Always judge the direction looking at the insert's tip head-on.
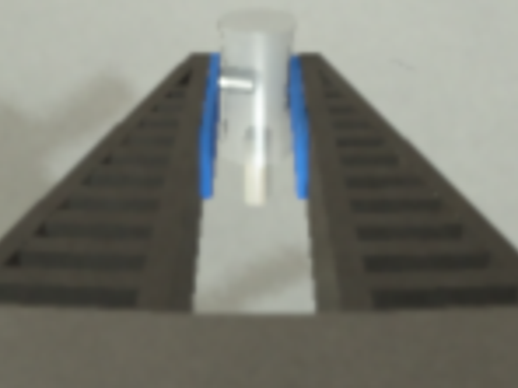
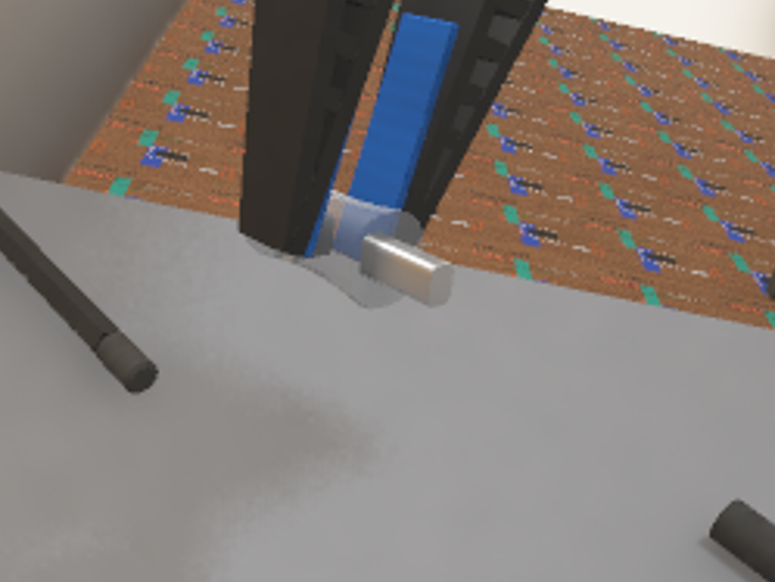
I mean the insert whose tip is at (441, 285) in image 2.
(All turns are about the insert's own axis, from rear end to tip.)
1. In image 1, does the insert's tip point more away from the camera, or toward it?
away
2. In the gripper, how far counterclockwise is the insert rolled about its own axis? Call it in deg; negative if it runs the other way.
17
